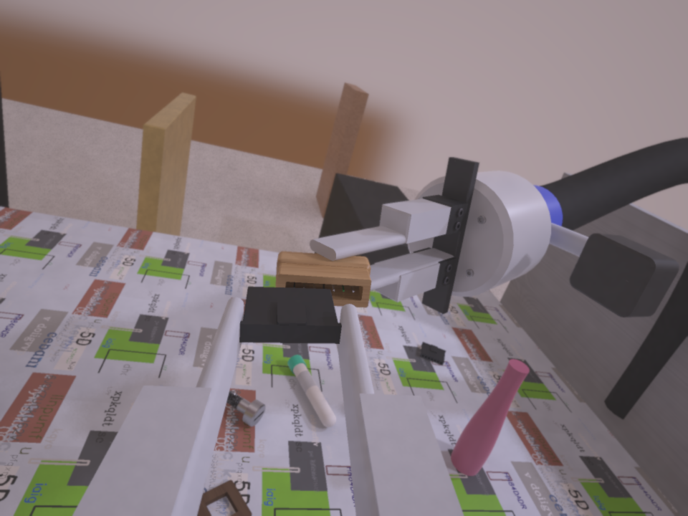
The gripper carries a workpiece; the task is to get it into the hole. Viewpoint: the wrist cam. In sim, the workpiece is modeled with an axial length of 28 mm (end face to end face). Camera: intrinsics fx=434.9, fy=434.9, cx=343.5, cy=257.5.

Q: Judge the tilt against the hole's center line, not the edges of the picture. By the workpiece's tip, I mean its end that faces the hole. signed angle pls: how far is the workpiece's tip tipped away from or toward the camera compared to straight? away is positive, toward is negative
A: -2°

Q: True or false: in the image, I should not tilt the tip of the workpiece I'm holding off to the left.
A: True

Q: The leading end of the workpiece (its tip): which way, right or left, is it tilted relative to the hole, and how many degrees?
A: Left, 4°

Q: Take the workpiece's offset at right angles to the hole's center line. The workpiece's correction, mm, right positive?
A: 14.1 mm

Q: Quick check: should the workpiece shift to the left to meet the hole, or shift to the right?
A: It should shift to the right.

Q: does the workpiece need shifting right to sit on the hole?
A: yes

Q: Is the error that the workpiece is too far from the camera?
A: No

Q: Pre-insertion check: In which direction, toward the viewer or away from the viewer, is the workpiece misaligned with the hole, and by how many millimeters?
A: Toward the viewer, 3.2 mm
